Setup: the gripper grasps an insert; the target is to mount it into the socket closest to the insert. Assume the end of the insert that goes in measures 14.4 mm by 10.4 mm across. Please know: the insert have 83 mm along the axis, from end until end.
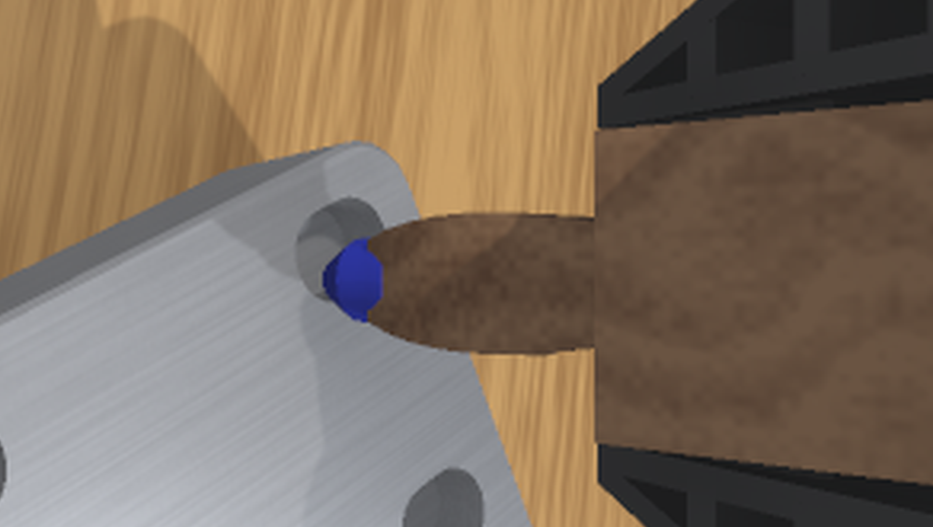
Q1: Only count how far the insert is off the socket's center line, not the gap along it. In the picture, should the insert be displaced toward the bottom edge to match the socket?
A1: No
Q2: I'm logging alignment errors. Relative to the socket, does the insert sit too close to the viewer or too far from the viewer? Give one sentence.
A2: It sits too close to the viewer.
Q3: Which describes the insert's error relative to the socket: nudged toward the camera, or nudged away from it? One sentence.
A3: It's nudged toward the camera.
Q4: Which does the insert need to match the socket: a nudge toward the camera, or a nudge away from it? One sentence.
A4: It needs a nudge away from the camera.
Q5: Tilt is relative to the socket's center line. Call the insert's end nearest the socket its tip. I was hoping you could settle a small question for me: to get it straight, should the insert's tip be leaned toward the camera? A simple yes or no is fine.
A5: No
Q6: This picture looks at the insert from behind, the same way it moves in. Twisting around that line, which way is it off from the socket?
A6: Clockwise.
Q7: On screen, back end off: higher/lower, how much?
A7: Lower, 4.4°
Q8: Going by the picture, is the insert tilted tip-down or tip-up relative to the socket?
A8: tip-up
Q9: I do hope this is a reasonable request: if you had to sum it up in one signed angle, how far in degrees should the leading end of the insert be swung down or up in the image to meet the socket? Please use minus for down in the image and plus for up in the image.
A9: -4.4°
